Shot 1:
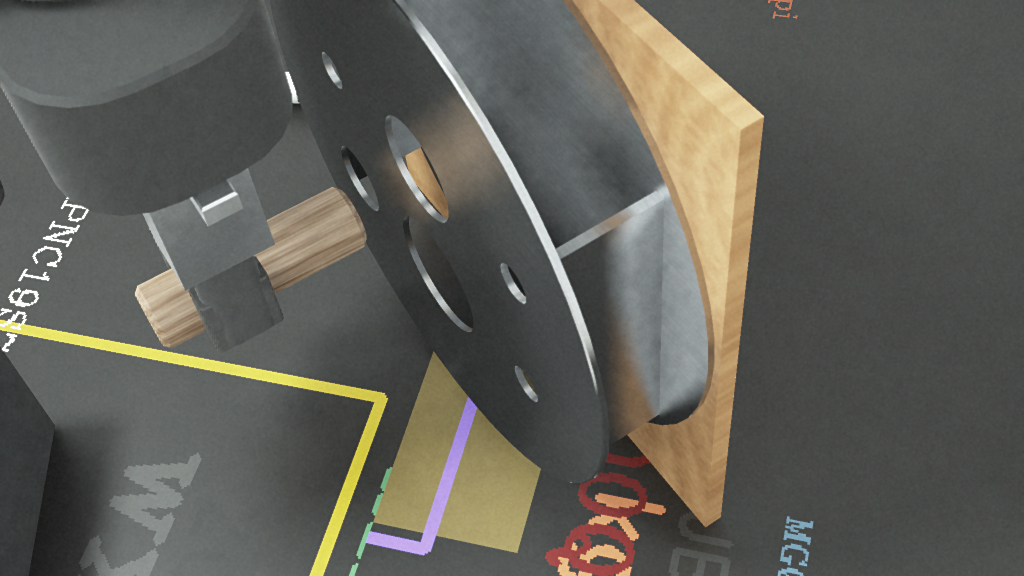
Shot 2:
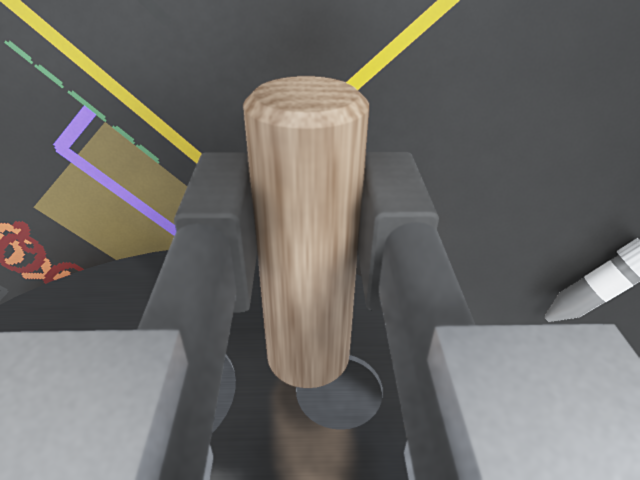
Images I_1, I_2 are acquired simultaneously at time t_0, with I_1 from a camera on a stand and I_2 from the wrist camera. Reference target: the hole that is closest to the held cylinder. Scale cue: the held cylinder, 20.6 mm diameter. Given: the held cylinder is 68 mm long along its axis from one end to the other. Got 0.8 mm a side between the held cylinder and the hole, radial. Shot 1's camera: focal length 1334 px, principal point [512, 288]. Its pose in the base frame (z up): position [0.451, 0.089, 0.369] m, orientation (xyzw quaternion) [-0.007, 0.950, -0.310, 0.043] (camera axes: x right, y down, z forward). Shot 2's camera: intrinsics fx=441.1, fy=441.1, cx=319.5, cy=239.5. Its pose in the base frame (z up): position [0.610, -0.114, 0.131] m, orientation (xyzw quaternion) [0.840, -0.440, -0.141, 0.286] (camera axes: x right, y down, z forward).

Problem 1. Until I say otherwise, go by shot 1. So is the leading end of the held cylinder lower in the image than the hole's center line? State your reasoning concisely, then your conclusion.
Leading end at [352, 214], hole at [359, 178]
Gap along the axis ≈ 7.8 mm
Pushed straight in, it lands at [374, 202]
Its miss has a component of 28.5 px toward the bottom of the picture
Scale that way ≈ 3.29 px/mm
Offset = 28.5 / 3.29 = 8.7 mm
=> yes
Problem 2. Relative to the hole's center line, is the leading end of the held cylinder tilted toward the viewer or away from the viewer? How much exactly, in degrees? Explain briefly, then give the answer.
If it were straight, the held cylinder would be seen about 78° from end-on
It's seen about 79° from end-on
Its tail end leans 79 - 78 = 1° away from the viewer, so its leading end points toward the viewer
=> 1° toward
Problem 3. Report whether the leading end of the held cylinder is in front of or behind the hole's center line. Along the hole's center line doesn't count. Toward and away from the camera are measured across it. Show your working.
Shot 1: leading end at [352, 214], hole at [359, 178]
Shot 2: leading end at [308, 356], hole at [339, 388]
Let g be the gap along the axis, d the offset away from shot 1's camera, and s the offset downward in shot 1
s ≈ 8.6 mm
In shot 1 it looks 7.2 mm out along the axis: 0.98 g + 0.22 d = 7.2
In shot 2 it looks -8.0 mm across the axis (right is positive): 0.59 d - 0.81 s = -8.0
Solving: g = 7.7 mm, d = -1.8 mm
=> in front
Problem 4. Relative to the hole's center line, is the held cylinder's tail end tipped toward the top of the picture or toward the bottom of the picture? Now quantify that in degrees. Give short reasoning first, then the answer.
Leading end at [352, 214]
50 mm back along its center line: [203, 291]
If it were straight, that would be at [205, 294]
The difference has a component of 3.1 px toward the top of the picture
At about 3.42 px/mm, that's 3.1 / 3.42 = 0.9 mm
Its tail end leans asin(0.9 / 50) = 1° that way, so its leading end points toward the bottom of the picture
=> 1° up
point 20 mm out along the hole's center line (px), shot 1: [302, 209]
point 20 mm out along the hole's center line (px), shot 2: [340, 337]
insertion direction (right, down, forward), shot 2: [0.01, 0.80, 0.60]
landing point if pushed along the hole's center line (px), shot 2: [309, 375]
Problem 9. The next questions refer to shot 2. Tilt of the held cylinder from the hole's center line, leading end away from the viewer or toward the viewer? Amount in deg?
0°
